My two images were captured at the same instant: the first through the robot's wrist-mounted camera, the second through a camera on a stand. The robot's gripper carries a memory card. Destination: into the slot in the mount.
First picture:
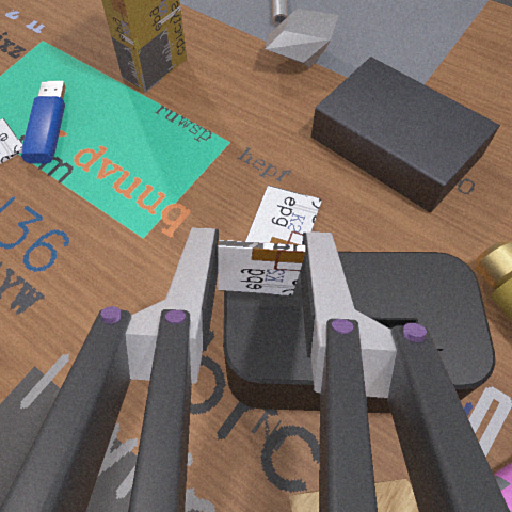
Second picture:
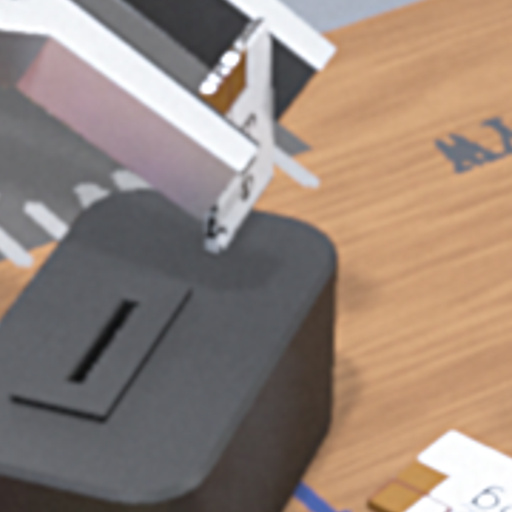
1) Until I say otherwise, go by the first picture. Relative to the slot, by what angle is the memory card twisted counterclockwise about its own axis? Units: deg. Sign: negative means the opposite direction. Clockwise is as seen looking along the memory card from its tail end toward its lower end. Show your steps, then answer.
Across its lower end, its midline runs from (218,287) to (292,292)
Matched to the slot, that would run from (218,289) to (292,291)
So it's rolled about 2° clockwise
Final answer: -2
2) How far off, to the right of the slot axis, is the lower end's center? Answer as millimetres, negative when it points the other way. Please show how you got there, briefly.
Lower end at (254,290), slot at (376,322)
Gap along the axis ≈ 2.7 mm
Pushed straight in, it lands at (254,293)
Its miss has a component of 124.7 px left
Scale that way ≈ 3.22 px/mm
Offset = 124.7 / 3.22 = 38.7 mm
Final answer: -38.7
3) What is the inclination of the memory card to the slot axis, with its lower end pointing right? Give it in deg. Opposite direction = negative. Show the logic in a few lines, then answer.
Lower end at (254,290)
30 mm back along its center line: (261,248)
If it were straight, that would be at (255,246)
The difference has a component of 5.8 px right
At about 3.59 px/mm, that's 5.8 / 3.59 = 1.6 mm
Its tail end leans asin(1.6 / 30) = 3° that way, so its lower end points left
Final answer: -3
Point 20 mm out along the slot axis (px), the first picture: (389,297)
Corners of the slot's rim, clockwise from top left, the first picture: (335,318), (416,319), (417,327), (336,326)
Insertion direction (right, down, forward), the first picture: [0.10, 0.51, 0.85]
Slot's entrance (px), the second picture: (103,338)
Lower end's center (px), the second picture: (240,215)
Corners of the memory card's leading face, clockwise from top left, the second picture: (262,175), (273,178), (218,256), (206,253)
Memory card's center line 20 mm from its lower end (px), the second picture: (237,115)
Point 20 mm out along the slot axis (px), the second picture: (101,233)
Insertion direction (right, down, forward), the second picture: [-0.01, 0.83, 0.55]
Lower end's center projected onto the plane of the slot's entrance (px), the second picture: (240,228)
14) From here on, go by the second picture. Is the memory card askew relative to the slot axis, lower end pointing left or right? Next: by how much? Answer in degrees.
Right, 2°
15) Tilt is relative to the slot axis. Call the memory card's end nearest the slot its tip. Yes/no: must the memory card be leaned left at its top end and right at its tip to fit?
no
